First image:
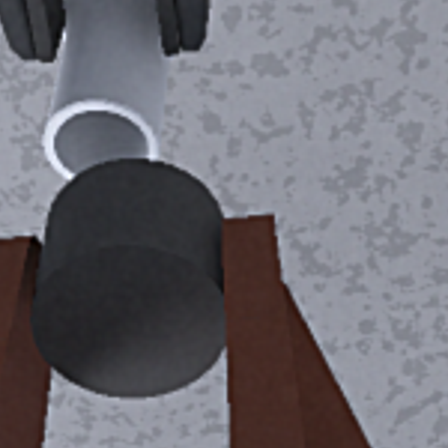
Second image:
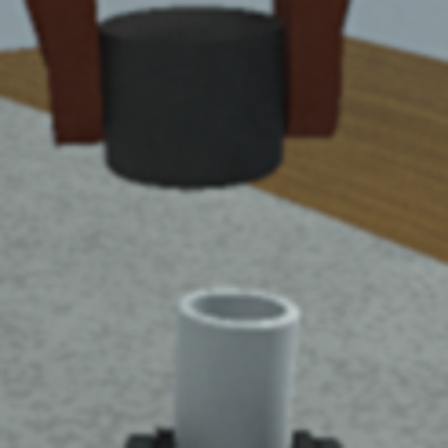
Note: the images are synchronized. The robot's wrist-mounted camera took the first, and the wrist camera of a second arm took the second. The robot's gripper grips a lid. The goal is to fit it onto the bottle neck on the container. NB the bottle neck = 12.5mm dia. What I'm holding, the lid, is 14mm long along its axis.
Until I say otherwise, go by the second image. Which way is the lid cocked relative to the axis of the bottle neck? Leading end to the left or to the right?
right
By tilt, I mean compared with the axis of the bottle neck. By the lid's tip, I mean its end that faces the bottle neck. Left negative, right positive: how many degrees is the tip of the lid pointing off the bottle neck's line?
3°
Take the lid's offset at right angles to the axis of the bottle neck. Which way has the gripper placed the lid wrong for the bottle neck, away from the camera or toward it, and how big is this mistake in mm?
Toward the camera, 2.1 mm.
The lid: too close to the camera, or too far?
Too close
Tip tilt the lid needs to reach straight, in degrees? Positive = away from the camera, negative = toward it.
-8°
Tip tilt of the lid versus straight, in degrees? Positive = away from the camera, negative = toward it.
+8°
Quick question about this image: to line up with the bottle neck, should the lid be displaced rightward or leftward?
It should be displaced rightward.
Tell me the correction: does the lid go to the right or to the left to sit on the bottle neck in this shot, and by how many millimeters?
To the right, 5.1 millimeters
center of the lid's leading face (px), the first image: [136, 232]
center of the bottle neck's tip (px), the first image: [101, 147]
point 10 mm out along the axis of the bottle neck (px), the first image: [91, 211]
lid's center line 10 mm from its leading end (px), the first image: [132, 297]
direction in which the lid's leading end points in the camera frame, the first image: [-0.02, -0.57, 0.82]
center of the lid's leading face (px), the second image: [193, 162]
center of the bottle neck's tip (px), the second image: [238, 306]
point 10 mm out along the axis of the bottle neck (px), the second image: [243, 211]
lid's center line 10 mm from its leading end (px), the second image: [191, 62]
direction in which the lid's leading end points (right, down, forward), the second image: [0.05, 0.85, 0.53]
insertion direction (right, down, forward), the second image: [-0.01, 0.91, 0.41]
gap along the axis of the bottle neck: 15.1 mm
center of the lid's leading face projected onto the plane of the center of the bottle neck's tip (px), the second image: [187, 309]
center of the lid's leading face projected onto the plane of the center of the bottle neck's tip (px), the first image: [148, 133]
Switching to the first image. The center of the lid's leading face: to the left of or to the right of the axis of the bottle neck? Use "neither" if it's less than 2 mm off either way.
right
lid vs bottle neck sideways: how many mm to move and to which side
4.7 mm, left
